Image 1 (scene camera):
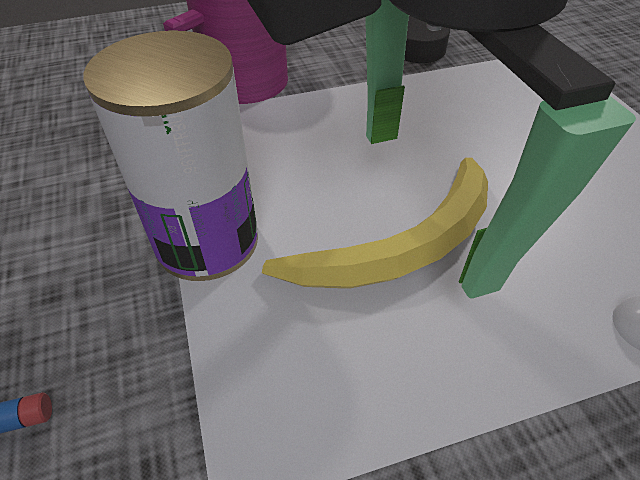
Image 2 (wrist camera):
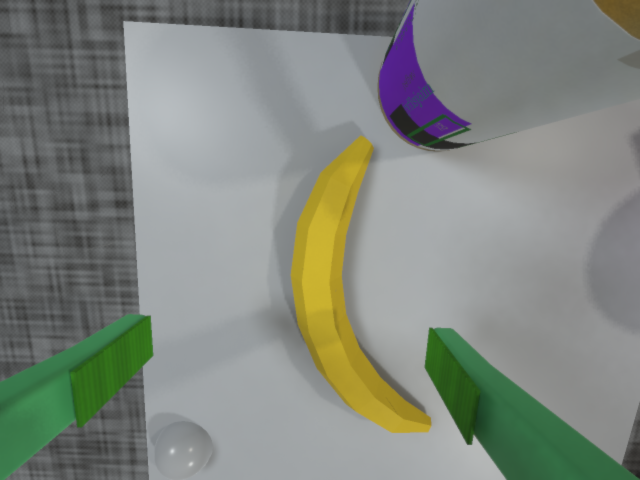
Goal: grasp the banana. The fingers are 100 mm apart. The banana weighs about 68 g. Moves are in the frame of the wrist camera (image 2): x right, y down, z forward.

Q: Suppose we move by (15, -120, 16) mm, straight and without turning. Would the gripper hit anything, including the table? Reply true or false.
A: true

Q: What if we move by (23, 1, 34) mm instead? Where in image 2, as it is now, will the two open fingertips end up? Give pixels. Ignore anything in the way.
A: (240, 313) and (448, 322)

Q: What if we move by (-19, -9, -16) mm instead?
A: (62, 324) and (382, 338)
